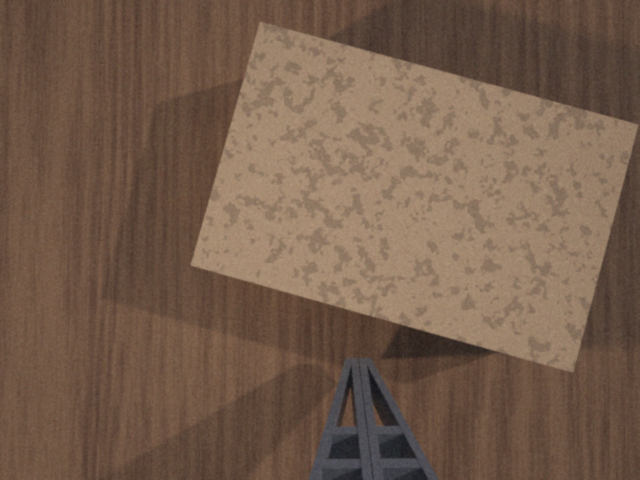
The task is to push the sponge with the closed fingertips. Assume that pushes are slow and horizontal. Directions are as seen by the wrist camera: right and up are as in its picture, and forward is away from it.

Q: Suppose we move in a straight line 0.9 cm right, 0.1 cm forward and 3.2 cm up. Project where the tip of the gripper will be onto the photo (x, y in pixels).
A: [387, 261]

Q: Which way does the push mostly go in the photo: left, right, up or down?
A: up

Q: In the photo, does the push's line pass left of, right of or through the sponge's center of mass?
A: Through it

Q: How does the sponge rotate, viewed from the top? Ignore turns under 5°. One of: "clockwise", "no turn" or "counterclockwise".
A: no turn
